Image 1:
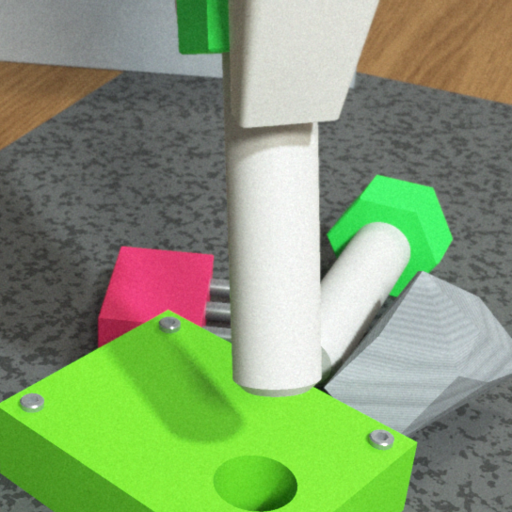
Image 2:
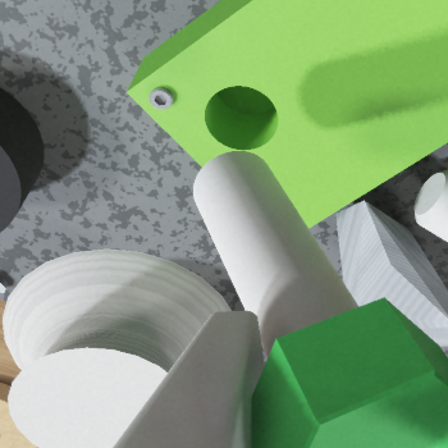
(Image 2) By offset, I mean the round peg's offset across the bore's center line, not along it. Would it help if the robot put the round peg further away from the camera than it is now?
No
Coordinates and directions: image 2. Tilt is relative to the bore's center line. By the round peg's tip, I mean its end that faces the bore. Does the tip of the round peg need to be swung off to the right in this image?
Yes.
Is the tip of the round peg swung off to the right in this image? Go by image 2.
No.
